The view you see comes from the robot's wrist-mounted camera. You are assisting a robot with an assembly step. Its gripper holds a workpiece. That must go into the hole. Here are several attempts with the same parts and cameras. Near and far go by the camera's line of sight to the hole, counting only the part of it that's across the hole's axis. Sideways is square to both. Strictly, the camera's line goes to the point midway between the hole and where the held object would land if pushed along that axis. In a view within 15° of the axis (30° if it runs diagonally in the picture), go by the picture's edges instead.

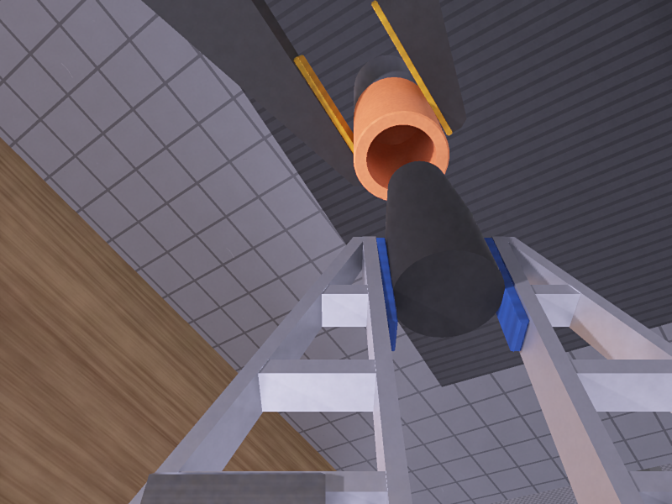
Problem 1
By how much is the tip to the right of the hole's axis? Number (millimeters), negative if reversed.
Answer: 1.8
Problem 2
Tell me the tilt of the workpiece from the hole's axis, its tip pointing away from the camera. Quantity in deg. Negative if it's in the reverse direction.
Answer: -6
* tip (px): (417,188)
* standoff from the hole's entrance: 17.6 mm

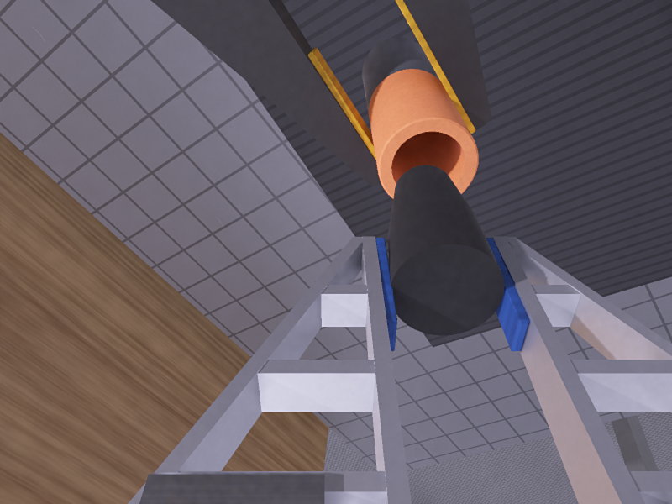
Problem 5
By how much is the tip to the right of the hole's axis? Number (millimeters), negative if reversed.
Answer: -2.5
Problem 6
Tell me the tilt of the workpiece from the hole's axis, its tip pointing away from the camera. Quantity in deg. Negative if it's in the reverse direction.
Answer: 4
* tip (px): (423,192)
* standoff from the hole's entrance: 11.5 mm

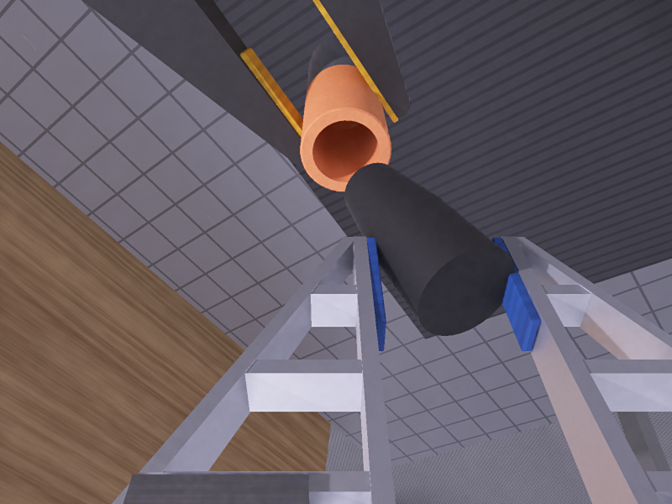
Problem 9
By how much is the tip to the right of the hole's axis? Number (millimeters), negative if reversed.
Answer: 4.8
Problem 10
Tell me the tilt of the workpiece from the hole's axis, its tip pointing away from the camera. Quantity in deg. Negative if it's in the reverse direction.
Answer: -3
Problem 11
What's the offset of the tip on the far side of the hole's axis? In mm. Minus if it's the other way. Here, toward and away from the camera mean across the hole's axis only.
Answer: -2.8
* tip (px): (371,190)
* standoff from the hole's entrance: 25.2 mm

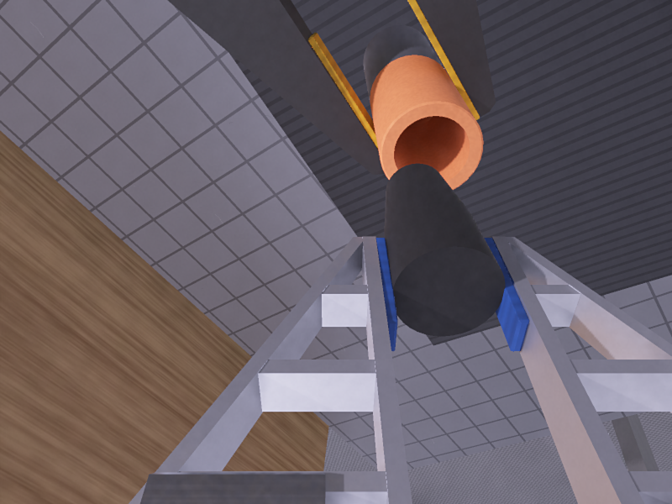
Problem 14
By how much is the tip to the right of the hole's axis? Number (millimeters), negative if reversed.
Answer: -5.6
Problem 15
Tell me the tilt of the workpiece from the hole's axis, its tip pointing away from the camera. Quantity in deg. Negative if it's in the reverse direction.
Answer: 1
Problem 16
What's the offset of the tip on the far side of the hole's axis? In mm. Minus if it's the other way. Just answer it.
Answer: 1.8
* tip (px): (415,190)
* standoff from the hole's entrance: 10.3 mm

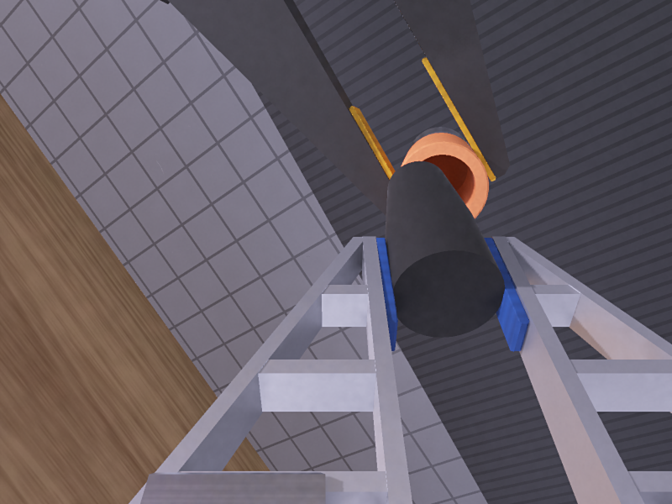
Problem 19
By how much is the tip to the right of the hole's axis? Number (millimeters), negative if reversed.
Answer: -5.2
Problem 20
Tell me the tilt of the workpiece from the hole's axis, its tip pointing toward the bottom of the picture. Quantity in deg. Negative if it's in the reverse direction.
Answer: -19
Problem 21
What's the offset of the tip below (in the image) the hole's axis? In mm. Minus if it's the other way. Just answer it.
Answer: -3.4
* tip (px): (417,188)
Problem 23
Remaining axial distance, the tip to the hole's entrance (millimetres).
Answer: Hard to tell from nearly end-on: probably 14 to 28 mm. A look from the side would help.

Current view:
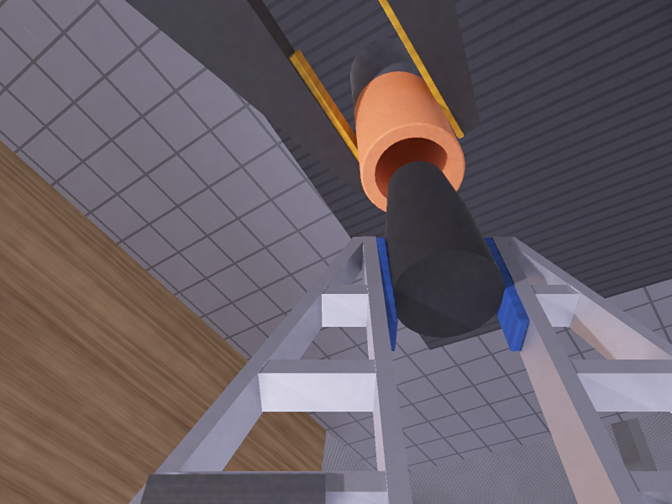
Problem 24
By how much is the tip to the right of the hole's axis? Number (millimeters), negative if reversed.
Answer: 0.0
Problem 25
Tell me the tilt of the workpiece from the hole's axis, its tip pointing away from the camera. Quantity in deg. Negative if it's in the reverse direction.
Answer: 0
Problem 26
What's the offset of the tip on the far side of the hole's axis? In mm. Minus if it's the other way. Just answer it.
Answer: 0.0
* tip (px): (417,188)
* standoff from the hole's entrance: 6.6 mm

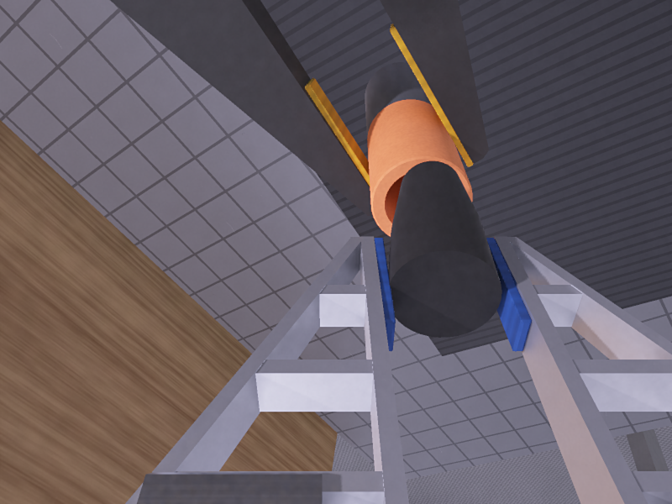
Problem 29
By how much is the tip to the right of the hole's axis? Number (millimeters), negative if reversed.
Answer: 2.5
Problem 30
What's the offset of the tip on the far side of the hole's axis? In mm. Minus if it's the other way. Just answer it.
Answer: -6.7
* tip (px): (430,187)
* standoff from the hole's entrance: 6.2 mm
